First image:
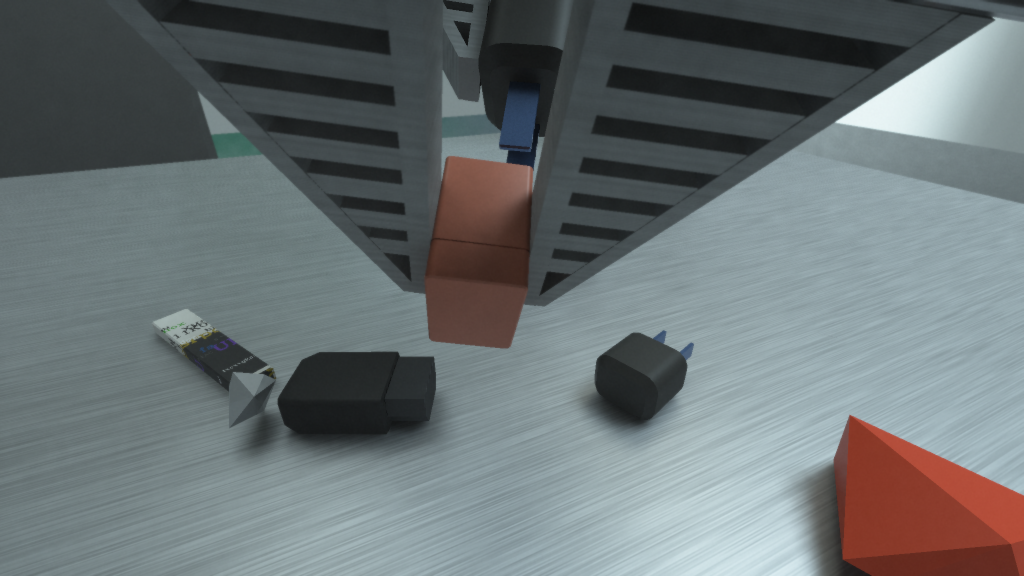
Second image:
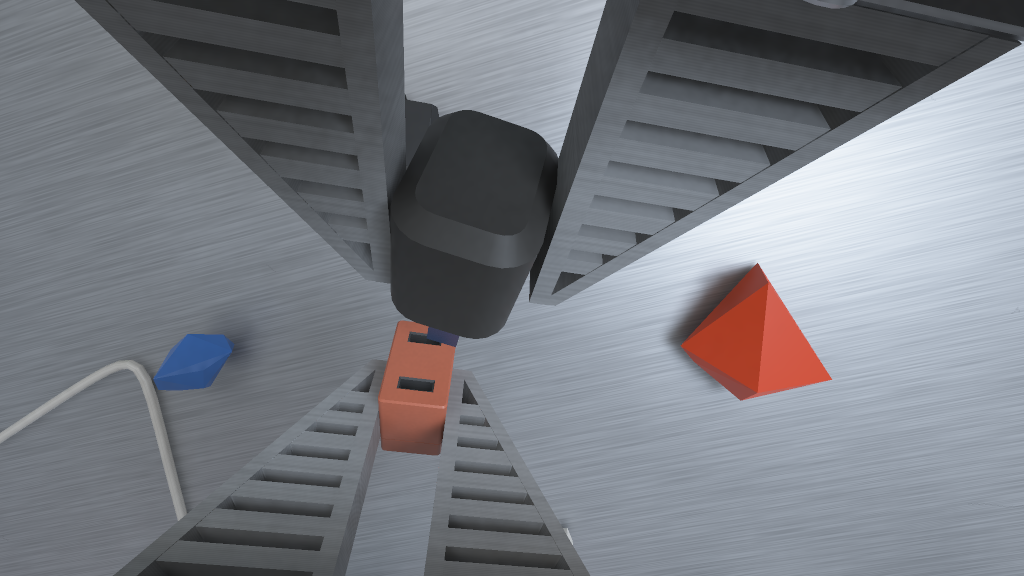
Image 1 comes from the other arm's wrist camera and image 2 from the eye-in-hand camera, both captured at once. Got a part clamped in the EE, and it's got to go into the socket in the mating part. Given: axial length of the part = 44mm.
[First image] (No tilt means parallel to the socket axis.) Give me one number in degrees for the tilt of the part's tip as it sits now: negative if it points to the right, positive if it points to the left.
+4°
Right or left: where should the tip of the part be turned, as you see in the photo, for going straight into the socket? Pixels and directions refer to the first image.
right
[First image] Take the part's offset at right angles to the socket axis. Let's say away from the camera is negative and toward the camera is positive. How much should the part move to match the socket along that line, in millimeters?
+3.5 mm
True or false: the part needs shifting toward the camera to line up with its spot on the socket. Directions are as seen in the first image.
True
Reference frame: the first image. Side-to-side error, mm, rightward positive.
5.4 mm
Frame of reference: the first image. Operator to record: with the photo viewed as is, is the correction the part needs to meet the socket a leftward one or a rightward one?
Leftward
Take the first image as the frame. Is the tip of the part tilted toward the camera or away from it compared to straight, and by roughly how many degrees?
Away from the camera, 12°
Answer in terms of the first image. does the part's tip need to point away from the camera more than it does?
no
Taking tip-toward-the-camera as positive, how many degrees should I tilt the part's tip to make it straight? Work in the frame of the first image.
12 degrees
